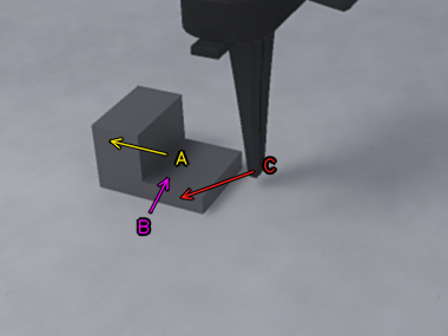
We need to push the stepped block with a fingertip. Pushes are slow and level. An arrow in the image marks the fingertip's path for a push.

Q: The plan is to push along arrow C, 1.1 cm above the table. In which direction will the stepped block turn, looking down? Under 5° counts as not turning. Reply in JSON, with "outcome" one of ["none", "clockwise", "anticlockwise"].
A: {"outcome": "clockwise"}
